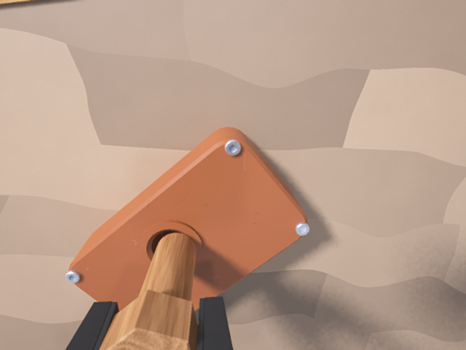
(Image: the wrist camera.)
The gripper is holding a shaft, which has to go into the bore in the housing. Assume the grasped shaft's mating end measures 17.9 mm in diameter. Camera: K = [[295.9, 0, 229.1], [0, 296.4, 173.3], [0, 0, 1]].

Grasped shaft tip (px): (176, 250)
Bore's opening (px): (170, 250)
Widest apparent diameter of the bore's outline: 40 px
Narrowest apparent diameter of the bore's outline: 33 px
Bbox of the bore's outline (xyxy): [150, 232, 190, 266]
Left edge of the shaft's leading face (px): (157, 247)
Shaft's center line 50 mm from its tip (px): (156, 337)
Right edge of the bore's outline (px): (190, 253)
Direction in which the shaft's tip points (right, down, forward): [-0.05, -0.25, 0.97]
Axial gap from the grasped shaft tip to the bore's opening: 3 mm
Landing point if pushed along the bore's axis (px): (177, 247)

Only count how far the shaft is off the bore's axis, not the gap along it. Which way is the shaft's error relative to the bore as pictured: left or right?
Right

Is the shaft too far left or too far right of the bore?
right

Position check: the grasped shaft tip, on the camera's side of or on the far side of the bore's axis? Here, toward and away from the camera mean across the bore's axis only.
Camera's side

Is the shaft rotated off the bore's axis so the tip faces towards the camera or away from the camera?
Away

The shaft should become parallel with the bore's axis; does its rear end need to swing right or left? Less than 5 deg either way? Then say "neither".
neither
